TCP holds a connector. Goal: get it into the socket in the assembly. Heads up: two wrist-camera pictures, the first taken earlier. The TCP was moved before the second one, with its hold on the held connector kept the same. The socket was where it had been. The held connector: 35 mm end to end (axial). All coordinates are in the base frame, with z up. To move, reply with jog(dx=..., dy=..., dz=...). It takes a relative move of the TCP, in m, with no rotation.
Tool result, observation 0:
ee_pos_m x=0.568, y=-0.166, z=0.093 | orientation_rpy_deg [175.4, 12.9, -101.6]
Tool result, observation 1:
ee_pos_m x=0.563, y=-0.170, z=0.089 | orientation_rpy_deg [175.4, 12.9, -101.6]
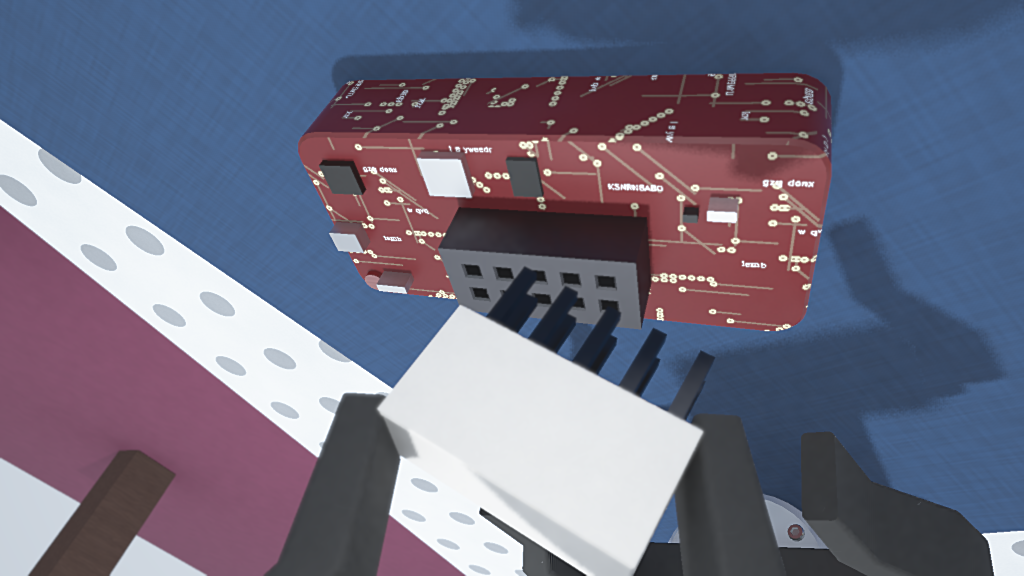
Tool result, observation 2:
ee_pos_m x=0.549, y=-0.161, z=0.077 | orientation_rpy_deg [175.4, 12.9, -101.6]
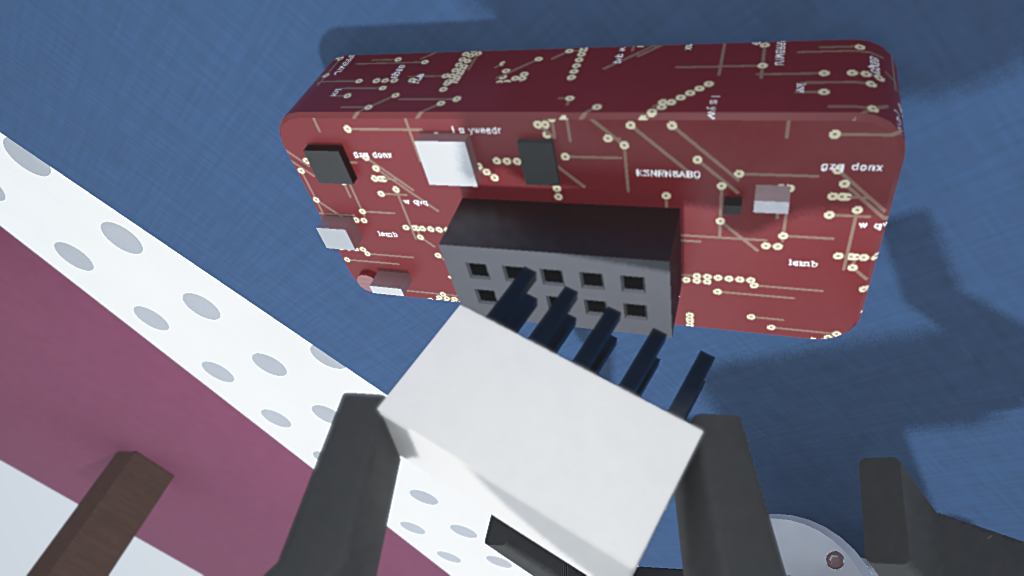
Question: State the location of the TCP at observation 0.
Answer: x=0.568, y=-0.166, z=0.093
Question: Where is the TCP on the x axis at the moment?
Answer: 0.549 m
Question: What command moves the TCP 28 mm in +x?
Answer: jog(dx=0.028, dy=0.000, dz=0.000)
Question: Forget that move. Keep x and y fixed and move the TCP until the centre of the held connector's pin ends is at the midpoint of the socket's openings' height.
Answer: jog(dx=0.000, dy=0.000, dz=-0.016)
